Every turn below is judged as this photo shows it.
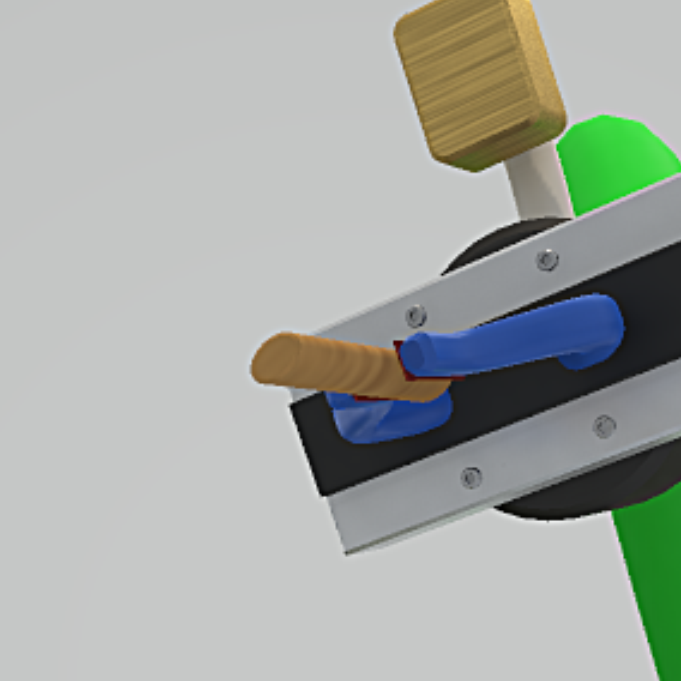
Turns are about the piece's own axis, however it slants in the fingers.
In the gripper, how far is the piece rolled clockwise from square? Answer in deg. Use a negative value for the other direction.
-19
